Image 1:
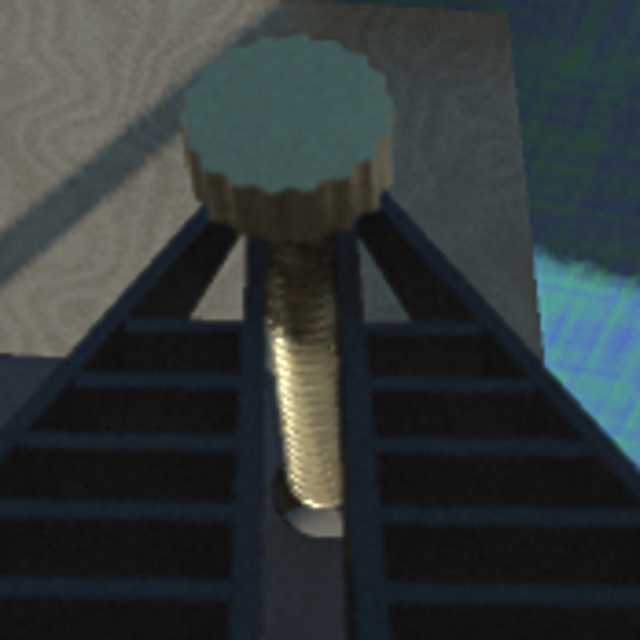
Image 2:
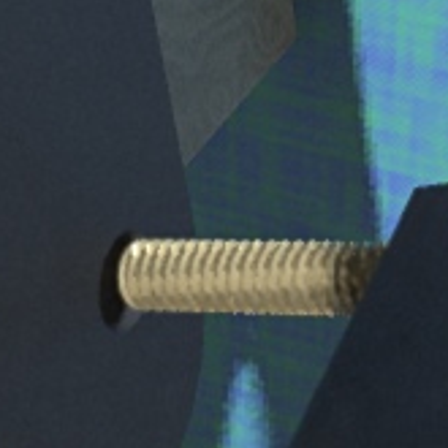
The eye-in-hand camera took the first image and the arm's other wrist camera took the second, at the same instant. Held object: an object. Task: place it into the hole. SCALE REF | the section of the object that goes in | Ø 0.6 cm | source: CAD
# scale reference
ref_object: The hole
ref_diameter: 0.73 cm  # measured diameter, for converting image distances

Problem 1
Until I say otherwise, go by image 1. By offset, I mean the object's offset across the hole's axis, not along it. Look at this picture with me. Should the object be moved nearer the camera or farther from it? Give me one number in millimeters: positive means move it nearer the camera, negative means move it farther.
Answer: +1.1 mm

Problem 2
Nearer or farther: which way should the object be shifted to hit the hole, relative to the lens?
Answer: Nearer

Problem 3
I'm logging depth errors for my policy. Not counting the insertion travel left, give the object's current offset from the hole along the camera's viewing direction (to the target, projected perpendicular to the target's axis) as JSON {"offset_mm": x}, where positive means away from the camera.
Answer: {"offset_mm": 1.1}

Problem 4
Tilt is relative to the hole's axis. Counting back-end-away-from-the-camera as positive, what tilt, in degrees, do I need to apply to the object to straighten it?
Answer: 4 degrees

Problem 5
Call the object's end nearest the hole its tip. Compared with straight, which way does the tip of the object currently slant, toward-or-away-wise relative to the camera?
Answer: Away from the camera

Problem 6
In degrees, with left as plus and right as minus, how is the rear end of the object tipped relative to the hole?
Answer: +8°

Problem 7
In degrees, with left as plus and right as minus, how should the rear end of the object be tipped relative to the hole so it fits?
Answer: -8°

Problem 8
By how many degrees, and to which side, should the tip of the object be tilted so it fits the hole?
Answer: 8° to the left
